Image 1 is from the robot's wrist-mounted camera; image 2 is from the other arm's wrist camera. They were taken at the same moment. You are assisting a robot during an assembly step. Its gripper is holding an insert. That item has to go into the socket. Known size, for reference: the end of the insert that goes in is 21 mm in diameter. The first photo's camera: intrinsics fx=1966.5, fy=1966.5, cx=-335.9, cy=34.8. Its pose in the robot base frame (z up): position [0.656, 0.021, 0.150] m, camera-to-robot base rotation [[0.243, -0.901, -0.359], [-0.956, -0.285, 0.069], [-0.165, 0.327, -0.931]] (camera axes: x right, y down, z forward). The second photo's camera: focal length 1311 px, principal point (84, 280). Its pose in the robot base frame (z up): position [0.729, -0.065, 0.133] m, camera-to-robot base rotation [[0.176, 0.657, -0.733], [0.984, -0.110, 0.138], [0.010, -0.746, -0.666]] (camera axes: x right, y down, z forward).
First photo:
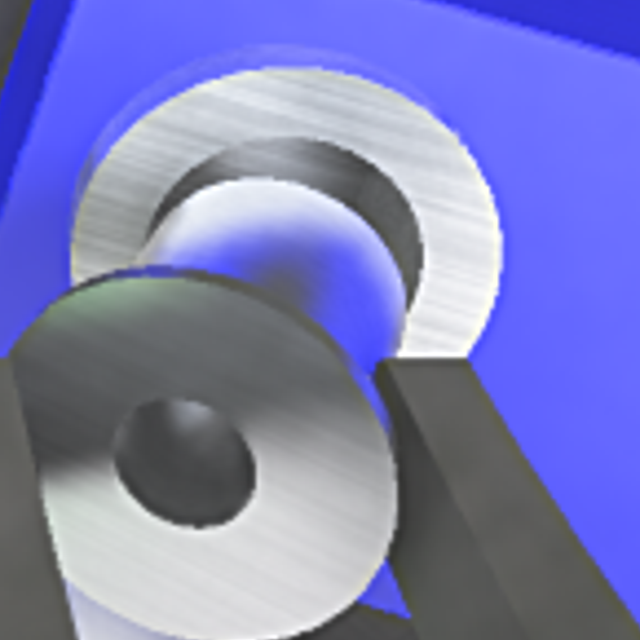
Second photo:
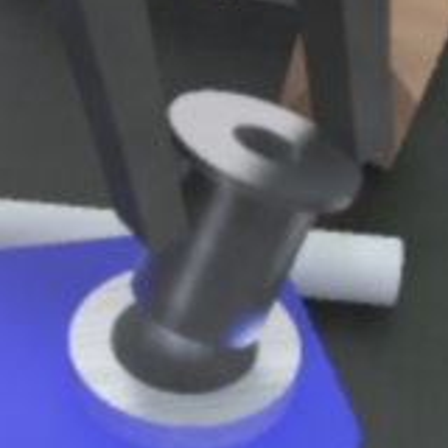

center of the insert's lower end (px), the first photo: (270, 299)
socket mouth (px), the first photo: (281, 261)
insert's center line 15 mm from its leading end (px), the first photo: (227, 381)
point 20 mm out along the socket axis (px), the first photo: (315, 377)
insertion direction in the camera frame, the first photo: [0.16, -0.33, 0.93]
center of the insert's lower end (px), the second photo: (196, 302)
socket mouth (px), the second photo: (184, 340)
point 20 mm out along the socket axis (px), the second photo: (193, 239)
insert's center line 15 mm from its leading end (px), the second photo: (232, 220)
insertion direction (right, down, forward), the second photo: [-0.01, 0.75, 0.67]
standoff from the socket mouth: 7.0 mm
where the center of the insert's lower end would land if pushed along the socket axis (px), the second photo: (193, 336)
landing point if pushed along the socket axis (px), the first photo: (260, 261)

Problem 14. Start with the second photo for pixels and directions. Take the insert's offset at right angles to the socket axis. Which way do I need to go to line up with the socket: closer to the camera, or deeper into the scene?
Closer to the camera.

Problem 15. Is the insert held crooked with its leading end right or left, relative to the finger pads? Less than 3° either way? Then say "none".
left

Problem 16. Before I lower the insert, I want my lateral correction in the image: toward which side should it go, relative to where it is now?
The left.

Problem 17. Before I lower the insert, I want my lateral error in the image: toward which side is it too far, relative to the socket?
The right.

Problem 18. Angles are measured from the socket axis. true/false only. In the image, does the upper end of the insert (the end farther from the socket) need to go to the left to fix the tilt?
true

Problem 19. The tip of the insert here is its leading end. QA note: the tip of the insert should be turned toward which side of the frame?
Right

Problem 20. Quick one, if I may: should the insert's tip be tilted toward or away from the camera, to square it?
Away

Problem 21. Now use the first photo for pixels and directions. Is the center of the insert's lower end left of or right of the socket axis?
left
